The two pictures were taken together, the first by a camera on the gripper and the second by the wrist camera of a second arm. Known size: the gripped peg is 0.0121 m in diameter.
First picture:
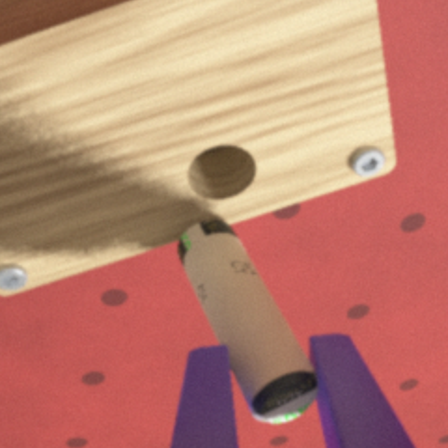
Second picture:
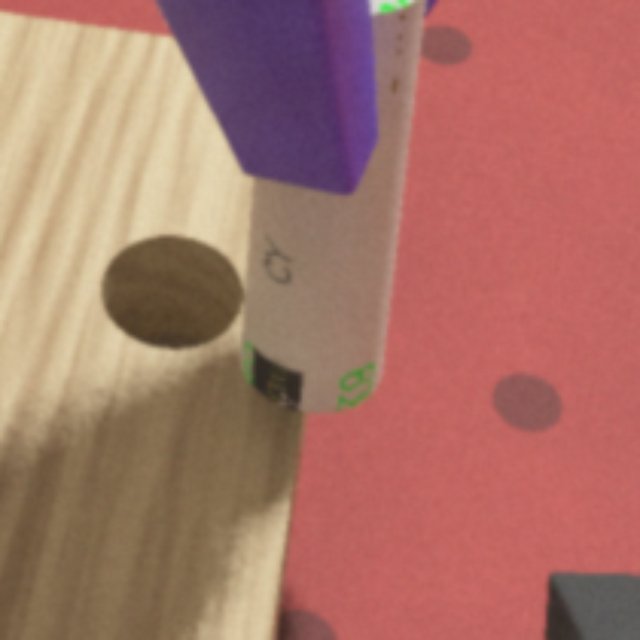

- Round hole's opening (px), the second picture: [171, 290]
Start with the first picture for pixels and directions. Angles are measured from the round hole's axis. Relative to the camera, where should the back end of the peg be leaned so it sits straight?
Away from the camera
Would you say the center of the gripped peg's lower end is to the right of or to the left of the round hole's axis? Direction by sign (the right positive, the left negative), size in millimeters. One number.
-6.2
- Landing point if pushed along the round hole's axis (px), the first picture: [202, 233]
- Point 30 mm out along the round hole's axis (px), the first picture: [253, 293]
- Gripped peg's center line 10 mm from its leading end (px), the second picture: [318, 282]
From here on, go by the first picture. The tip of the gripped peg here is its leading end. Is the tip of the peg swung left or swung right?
It's swung left.
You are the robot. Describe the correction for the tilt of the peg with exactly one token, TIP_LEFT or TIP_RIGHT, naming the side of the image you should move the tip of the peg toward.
TIP_RIGHT
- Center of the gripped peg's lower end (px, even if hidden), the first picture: [204, 240]
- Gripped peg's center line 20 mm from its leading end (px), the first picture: [240, 309]
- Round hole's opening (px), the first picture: [222, 173]
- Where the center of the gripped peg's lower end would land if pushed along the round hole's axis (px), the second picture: [307, 388]
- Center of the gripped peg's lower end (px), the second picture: [309, 374]
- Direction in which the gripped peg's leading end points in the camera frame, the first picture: [-0.36, -0.64, 0.68]
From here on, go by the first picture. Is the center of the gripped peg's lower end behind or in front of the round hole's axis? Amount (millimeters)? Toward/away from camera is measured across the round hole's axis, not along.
14.2 mm behind
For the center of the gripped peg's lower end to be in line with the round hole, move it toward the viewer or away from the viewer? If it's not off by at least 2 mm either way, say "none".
Toward
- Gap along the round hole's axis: 2.0 mm
